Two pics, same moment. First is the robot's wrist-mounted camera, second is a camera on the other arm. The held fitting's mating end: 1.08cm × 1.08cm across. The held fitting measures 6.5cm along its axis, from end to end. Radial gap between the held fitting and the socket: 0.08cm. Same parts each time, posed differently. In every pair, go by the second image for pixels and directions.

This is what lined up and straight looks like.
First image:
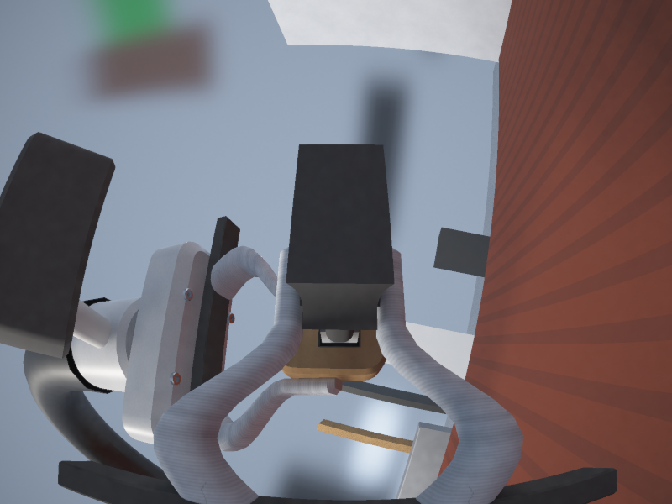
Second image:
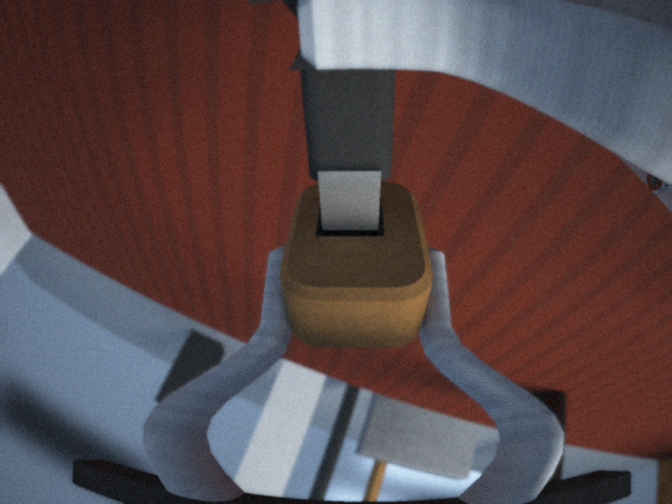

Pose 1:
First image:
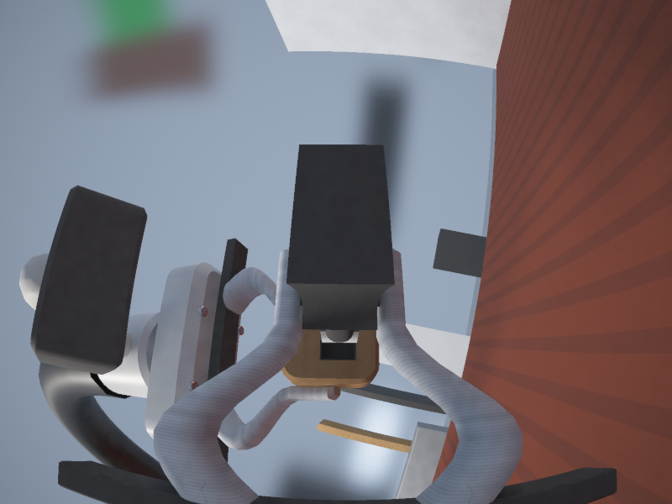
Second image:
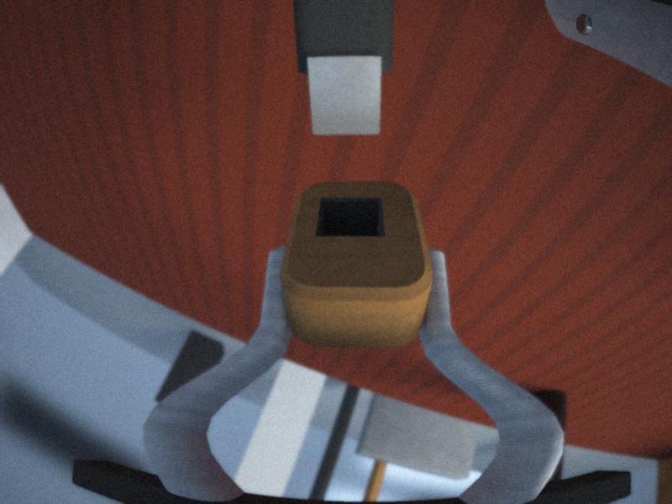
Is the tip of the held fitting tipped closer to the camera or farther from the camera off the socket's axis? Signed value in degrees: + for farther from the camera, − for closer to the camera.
0
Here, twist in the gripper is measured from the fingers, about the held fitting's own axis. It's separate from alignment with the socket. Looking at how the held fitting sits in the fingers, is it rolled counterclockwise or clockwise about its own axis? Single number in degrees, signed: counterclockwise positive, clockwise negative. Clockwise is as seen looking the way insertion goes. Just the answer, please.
0
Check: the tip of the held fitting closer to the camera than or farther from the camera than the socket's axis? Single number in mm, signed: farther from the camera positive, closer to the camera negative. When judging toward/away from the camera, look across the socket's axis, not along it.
0
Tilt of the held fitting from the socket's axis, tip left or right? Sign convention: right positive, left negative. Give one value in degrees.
0
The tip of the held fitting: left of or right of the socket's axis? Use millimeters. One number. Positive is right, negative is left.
0
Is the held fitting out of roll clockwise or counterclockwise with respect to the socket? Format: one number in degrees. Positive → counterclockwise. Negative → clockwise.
0
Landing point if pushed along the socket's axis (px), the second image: (348, 214)

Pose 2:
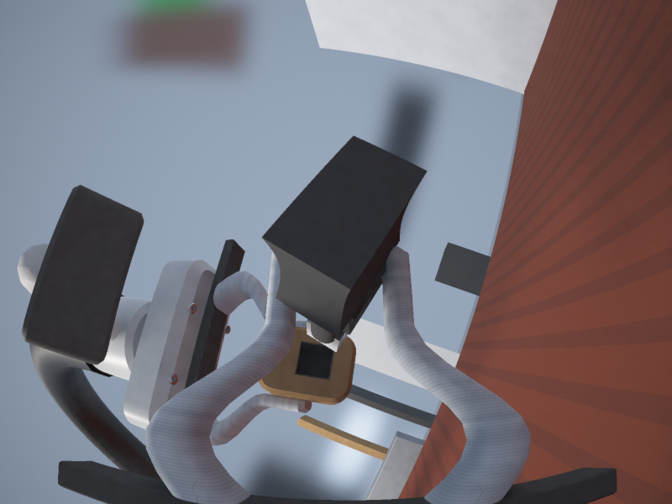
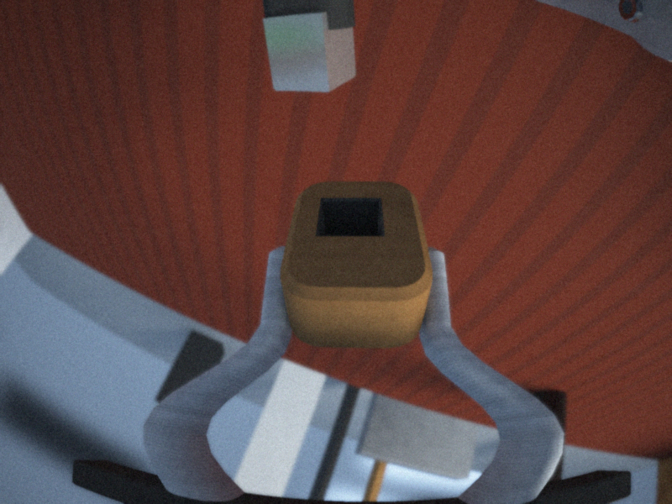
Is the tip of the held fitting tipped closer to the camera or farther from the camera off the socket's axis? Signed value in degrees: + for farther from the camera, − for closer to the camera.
-1
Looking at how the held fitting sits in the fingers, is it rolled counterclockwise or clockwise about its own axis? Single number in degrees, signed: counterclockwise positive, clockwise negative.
-31
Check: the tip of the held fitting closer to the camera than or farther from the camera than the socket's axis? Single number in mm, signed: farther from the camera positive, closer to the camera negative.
5
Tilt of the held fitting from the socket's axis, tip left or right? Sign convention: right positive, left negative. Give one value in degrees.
2
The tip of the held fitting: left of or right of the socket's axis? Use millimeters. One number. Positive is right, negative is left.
-5
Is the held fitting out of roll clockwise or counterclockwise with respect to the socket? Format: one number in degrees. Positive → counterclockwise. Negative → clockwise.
-23
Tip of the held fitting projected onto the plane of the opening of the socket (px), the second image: (324, 203)

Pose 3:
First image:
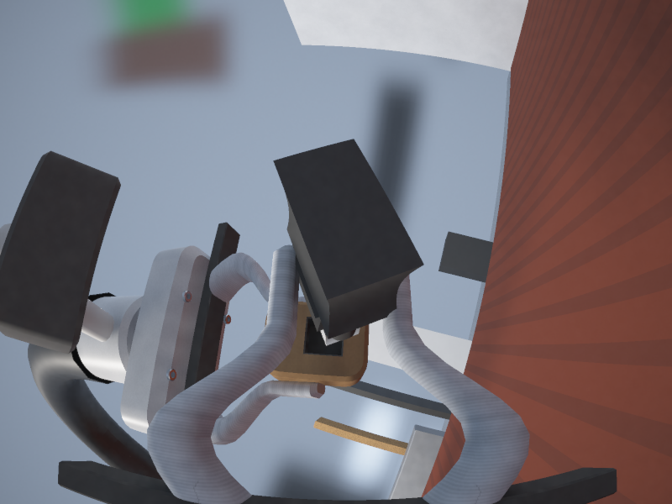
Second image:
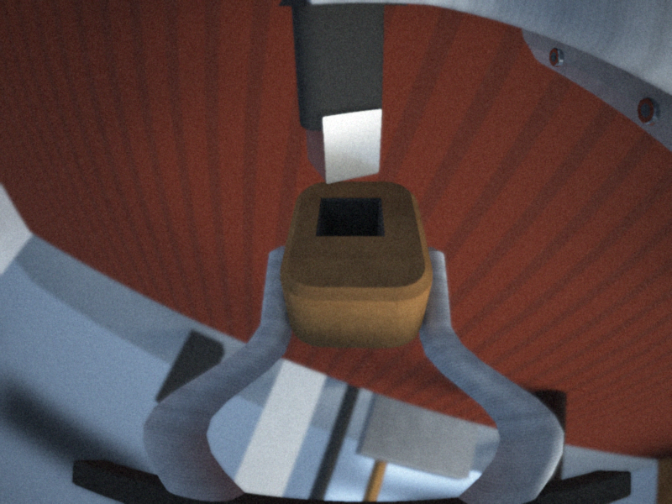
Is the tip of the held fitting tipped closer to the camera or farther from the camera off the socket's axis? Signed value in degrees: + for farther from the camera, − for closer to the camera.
-1
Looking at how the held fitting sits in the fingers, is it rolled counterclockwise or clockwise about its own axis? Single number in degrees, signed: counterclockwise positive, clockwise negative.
22
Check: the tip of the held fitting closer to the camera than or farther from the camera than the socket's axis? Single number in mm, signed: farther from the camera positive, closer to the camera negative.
4
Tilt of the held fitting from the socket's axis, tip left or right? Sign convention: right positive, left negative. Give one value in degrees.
-1
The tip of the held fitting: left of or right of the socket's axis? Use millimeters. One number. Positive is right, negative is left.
-2
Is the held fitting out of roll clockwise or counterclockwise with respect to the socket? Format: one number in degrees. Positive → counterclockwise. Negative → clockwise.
25
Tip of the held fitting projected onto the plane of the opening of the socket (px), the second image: (343, 204)

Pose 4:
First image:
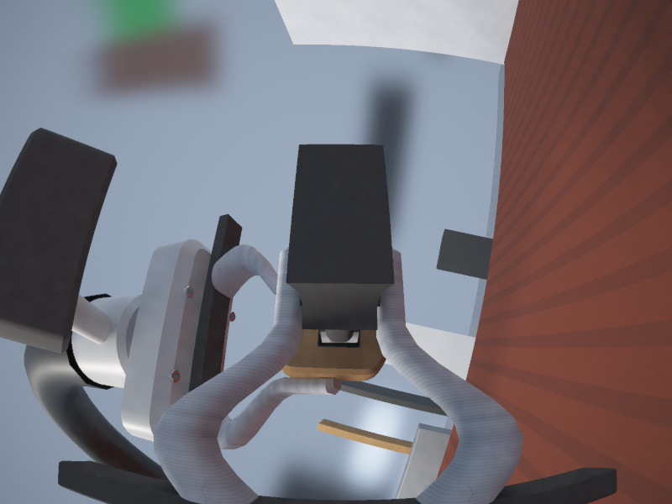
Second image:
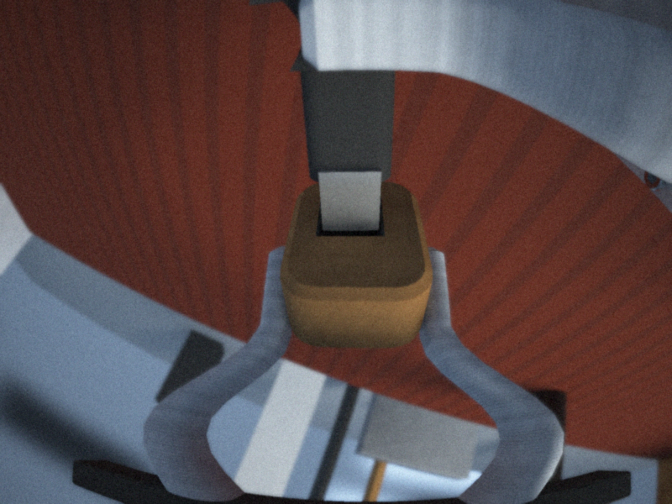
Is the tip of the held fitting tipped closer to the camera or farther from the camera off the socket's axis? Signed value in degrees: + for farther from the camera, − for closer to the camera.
0
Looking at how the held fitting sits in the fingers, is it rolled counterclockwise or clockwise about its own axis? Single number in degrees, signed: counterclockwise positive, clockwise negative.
0
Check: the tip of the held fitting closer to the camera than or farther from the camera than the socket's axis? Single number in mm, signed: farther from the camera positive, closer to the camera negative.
0
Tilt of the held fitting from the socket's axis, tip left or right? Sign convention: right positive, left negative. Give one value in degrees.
0
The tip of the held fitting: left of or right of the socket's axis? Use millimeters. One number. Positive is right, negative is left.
0
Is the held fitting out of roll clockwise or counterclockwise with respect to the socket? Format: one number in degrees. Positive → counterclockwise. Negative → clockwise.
1
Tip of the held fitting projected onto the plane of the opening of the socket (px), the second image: (350, 215)

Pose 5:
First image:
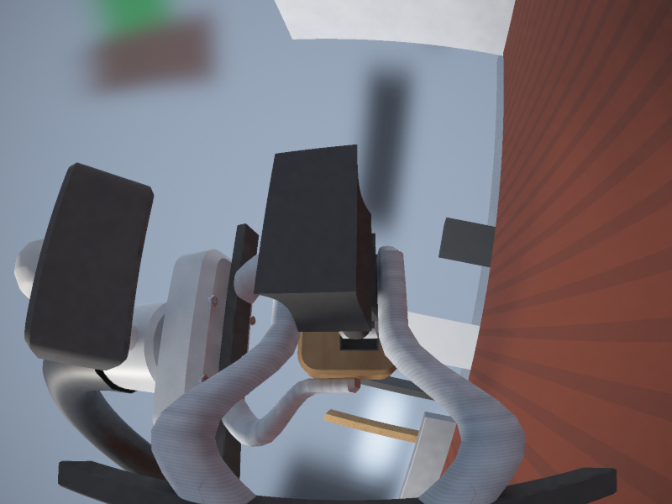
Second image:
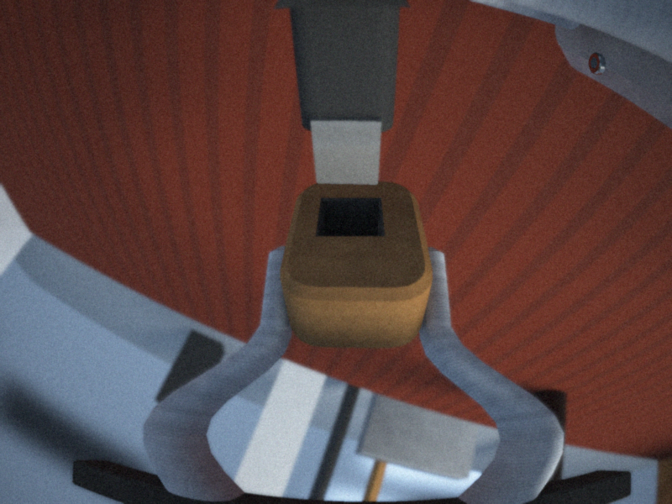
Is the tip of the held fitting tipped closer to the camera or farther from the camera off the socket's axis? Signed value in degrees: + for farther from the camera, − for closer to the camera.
9
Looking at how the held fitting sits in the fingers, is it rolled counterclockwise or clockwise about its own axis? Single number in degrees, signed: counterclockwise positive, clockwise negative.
-1
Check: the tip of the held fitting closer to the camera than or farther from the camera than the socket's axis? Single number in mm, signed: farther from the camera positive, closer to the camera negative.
0
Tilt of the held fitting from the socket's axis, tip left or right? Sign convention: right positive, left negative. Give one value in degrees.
0
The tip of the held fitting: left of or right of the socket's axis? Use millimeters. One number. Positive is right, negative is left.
0
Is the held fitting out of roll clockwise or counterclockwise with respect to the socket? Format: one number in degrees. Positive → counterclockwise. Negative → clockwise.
-1
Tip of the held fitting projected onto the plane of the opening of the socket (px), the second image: (349, 215)
